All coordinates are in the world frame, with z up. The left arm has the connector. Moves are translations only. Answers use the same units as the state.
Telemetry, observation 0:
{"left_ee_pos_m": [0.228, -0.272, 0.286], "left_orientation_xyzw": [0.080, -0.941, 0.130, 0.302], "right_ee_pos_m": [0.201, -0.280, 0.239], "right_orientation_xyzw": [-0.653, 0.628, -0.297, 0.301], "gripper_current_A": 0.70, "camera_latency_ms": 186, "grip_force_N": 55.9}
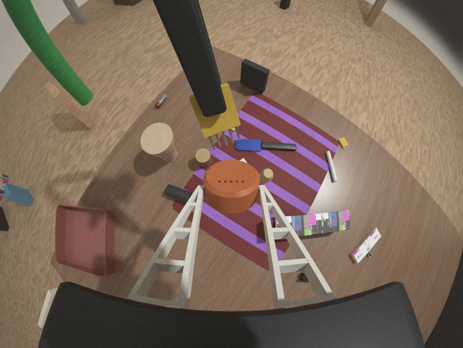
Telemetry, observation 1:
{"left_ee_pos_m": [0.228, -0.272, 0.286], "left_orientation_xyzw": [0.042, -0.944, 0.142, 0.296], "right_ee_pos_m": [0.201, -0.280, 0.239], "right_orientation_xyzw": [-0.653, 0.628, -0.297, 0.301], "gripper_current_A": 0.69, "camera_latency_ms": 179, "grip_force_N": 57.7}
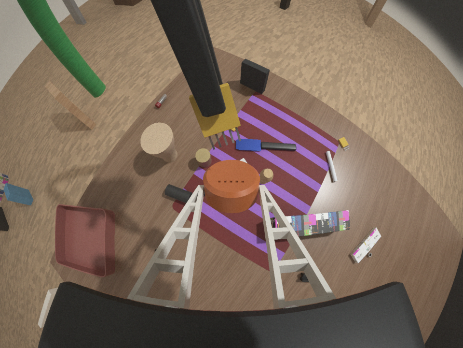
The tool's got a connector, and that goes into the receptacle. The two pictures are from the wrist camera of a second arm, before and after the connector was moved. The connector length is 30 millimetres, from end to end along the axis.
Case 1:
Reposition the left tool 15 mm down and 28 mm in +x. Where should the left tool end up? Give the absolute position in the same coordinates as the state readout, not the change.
[0.256, -0.272, 0.271]
